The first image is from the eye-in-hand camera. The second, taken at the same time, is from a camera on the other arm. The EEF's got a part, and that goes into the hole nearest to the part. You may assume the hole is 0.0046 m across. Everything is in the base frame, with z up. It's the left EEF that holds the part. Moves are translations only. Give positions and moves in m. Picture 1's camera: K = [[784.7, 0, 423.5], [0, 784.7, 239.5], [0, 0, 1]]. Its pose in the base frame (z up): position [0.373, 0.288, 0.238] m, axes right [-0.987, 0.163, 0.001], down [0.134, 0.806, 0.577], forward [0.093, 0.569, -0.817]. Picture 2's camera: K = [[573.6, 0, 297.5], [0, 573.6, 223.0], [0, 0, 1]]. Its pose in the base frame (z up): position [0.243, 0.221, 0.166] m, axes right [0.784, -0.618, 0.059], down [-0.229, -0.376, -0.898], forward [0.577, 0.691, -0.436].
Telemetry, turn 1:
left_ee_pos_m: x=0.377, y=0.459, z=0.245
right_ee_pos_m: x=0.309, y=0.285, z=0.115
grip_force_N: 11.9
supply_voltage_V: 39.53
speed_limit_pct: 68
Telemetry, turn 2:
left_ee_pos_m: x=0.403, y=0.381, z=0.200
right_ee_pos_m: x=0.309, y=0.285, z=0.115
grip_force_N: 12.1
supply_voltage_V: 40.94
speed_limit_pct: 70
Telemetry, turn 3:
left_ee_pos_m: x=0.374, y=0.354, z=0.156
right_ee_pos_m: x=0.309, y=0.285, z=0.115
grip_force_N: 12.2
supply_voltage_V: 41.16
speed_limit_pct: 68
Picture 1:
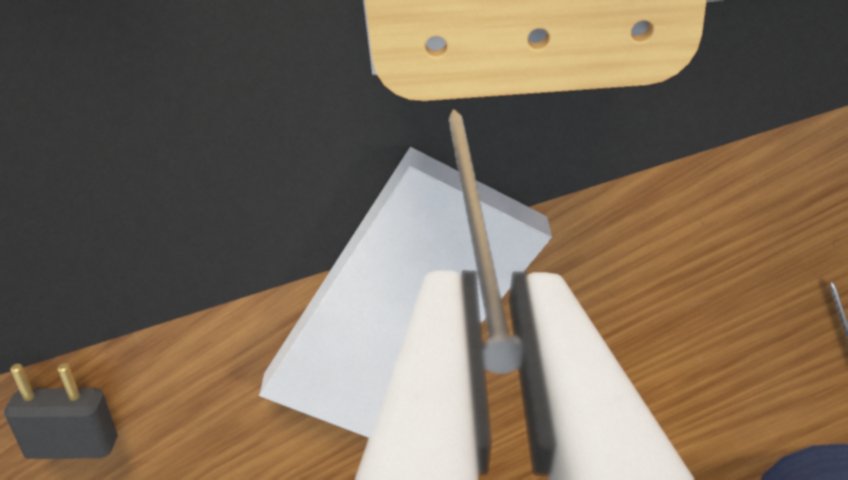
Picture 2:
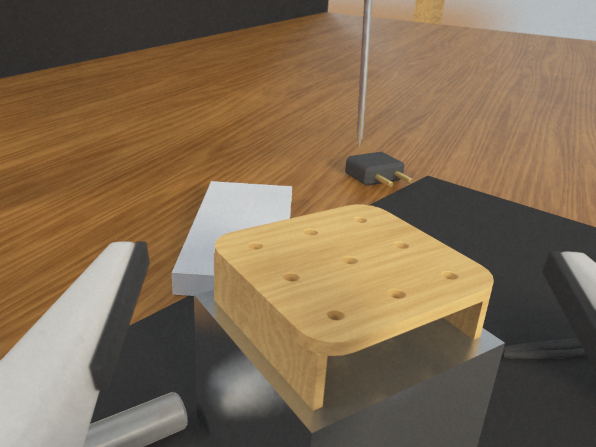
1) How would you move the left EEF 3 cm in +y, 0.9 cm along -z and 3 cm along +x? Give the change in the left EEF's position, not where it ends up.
x=0.030, y=0.030, z=-0.009
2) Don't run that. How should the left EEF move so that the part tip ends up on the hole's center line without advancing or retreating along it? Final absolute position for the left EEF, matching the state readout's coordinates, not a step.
x=0.377, y=0.352, z=0.156
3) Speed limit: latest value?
68%
